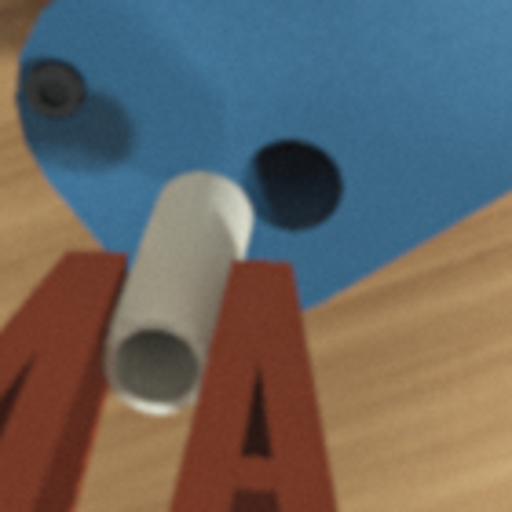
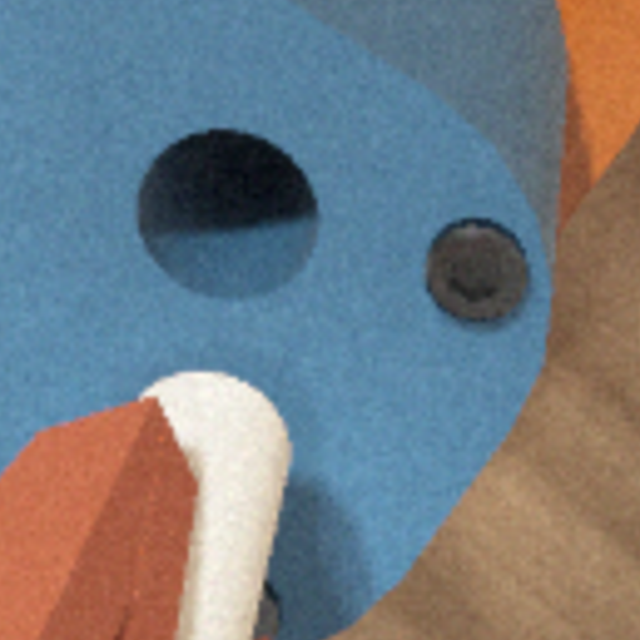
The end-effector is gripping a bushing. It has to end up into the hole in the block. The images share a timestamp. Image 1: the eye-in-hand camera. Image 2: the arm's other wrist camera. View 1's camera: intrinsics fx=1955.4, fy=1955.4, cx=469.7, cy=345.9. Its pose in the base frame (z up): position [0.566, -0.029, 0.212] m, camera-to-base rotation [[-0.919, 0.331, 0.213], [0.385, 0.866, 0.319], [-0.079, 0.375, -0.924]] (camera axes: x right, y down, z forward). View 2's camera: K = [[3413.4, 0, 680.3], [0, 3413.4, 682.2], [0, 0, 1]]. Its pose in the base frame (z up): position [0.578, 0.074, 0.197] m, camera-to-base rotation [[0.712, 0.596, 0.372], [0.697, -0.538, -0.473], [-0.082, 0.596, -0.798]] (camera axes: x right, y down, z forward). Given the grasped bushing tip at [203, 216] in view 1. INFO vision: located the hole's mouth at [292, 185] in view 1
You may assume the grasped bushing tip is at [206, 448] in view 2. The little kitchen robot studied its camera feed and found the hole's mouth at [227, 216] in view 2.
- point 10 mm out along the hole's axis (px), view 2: [200, 309]

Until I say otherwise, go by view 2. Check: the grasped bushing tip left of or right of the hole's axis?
right

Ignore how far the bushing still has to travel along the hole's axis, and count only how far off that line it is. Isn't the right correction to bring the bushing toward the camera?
Yes

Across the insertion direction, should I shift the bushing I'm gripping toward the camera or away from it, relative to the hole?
I should shift it toward the camera.
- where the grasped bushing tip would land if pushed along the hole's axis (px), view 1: [218, 157]
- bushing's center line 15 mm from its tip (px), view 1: [172, 313]
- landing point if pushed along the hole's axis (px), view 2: [233, 345]
